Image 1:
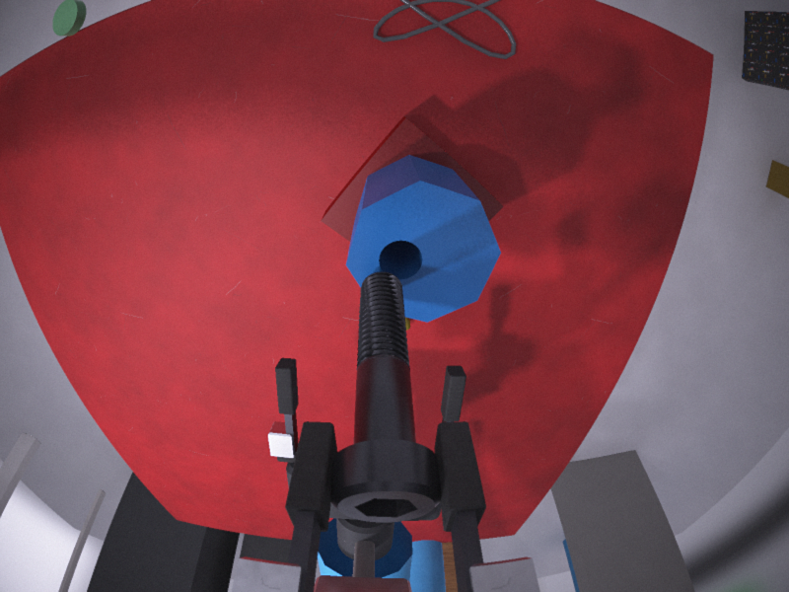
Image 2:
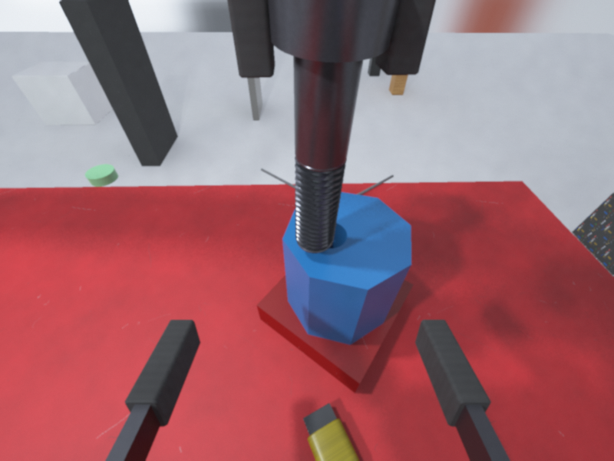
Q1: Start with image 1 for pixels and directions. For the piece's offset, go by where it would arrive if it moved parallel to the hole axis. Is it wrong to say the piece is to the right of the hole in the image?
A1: Yes

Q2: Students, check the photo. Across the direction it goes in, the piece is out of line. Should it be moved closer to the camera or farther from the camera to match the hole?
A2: Closer

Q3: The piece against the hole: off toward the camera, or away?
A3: away

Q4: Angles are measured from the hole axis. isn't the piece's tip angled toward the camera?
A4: yes

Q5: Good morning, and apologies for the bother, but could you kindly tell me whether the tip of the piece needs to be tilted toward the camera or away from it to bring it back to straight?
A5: Away
